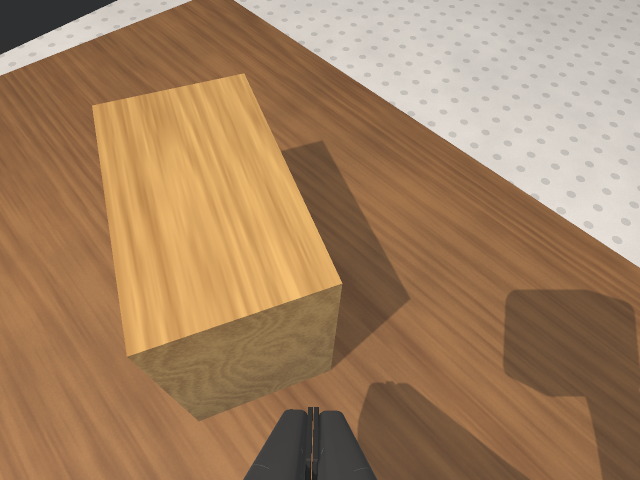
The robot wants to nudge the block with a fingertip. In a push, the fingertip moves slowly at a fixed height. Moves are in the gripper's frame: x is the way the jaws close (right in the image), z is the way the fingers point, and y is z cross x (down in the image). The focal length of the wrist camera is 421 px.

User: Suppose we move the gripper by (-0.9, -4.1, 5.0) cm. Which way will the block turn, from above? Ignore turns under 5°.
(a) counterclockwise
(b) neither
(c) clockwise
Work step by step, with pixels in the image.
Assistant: The push goes from (312, 433) to (294, 231).
In the image, it goes mostly up.
The center of mass is at (221, 249). Projected to the push's height, it's at (208, 211).
The push's line passes right of the center of mass.
Pushing up, right of the center of mass, turns it counterclockwise.
Answer: a
